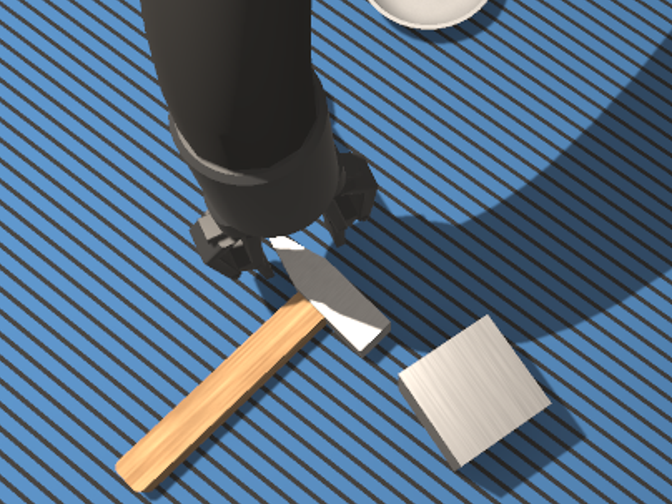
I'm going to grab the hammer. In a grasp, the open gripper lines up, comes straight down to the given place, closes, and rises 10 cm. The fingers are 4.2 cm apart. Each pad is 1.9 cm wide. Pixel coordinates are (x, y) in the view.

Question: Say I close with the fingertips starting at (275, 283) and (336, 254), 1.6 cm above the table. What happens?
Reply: It's held firmly, and lifts cleanly.
